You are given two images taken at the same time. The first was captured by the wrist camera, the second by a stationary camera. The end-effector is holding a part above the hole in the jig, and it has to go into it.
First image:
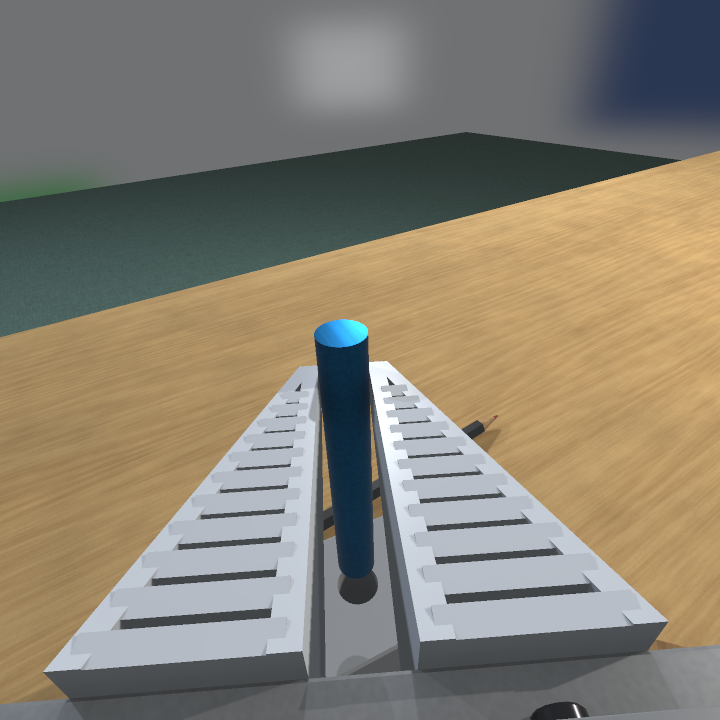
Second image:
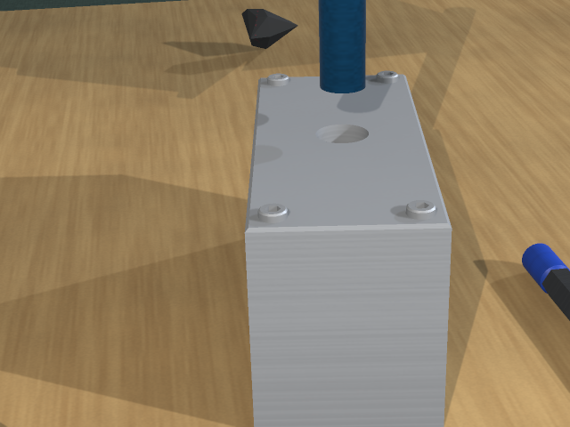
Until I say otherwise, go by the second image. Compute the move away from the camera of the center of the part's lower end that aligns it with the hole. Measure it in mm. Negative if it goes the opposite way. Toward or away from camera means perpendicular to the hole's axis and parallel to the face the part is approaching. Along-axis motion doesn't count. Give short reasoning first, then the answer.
The second image: lower end at [342, 86], hole at [342, 133]
The first image: lower end at [356, 561], hole at [357, 583]
Let g be the gap along the axis, d the offset away from the second image's camera, and s the offset to the right in the second image
s ≈ 0.2 mm
In the second image it looks 11.1 mm out along the axis: 0.93 g + 0.36 d = 11.1
In the first image it looks 0.0 mm across the axis (right is positive): -0.94 d - 0.33 s = 0.0
Solving: g = 12.0 mm, d = -0.1 mm
Answer: 0.1
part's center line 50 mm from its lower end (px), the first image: [348, 438]
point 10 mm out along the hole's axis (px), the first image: [356, 565]
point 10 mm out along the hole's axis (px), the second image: [342, 93]
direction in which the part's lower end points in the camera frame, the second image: [0.03, 0.91, 0.42]
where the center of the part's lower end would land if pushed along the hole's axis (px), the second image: [343, 133]
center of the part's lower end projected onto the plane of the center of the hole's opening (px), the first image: [357, 583]
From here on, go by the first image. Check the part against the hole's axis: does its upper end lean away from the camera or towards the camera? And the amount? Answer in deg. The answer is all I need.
0°
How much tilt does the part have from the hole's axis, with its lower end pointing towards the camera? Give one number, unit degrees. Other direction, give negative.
0
